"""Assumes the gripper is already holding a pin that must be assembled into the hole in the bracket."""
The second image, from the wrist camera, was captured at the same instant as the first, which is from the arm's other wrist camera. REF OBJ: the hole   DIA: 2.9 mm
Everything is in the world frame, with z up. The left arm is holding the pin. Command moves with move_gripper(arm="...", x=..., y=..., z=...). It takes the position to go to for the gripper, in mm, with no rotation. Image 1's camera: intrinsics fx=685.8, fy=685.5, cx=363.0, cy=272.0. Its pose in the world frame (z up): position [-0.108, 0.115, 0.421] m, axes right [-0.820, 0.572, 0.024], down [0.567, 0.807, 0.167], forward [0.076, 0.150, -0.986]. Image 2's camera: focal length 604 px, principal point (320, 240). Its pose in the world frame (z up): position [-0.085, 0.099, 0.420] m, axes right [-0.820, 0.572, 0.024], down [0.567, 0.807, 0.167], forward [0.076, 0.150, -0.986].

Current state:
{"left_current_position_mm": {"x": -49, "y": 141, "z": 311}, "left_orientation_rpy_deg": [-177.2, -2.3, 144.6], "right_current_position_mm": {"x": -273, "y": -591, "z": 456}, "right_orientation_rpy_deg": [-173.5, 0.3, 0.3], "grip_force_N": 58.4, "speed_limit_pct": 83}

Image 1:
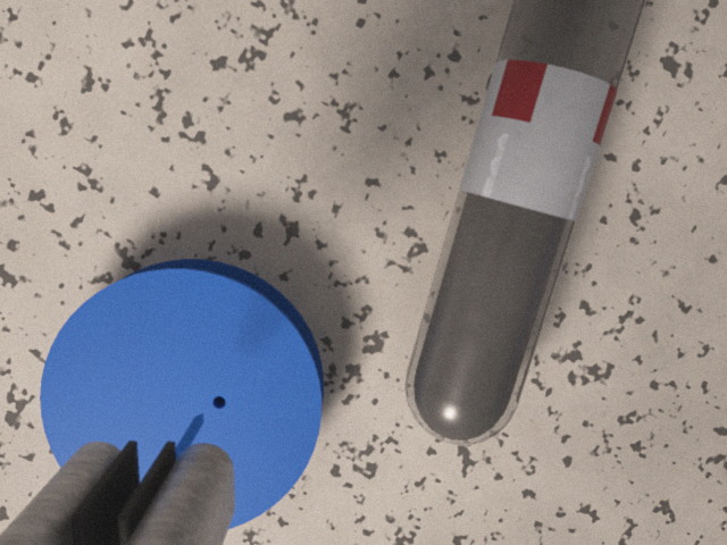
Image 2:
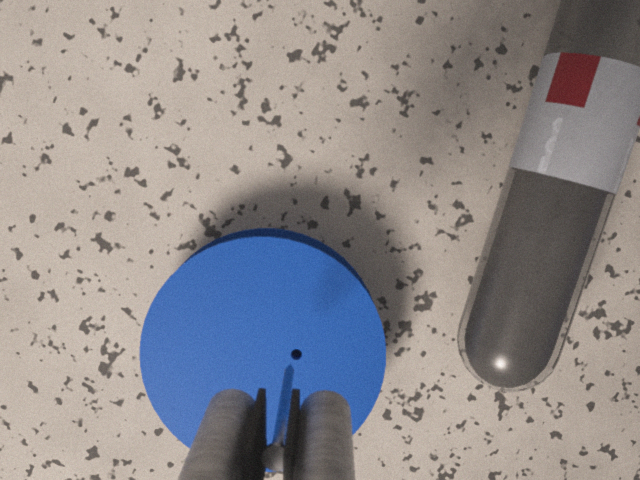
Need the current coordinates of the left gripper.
{"x": -49, "y": 141, "z": 311}

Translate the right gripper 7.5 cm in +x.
move_gripper(arm="right", x=-198, y=-591, z=456)

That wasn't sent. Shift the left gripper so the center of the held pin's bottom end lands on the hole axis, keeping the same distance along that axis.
move_gripper(arm="left", x=-49, y=143, z=311)
